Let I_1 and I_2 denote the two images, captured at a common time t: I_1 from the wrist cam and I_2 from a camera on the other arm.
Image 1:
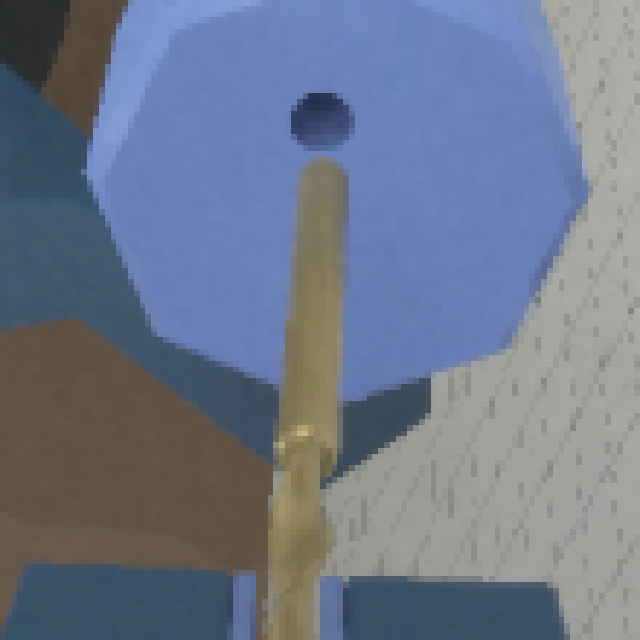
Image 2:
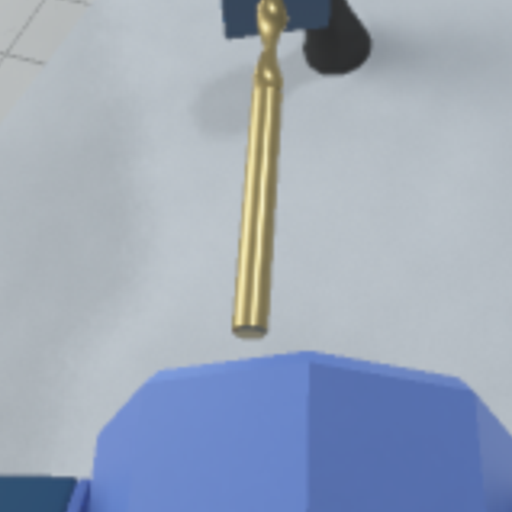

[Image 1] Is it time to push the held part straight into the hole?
Yes. It's lined up and straight, so guide it straight in.
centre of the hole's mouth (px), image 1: (321,122)
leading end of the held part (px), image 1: (323,178)
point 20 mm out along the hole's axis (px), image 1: (320,313)
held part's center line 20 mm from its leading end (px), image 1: (310,398)
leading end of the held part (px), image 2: (249,335)
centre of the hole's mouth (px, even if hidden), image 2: (245,416)
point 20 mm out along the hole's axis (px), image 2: (257,192)
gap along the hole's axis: 7 mm
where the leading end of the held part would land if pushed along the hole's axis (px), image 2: (245,416)
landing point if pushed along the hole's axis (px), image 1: (324,121)
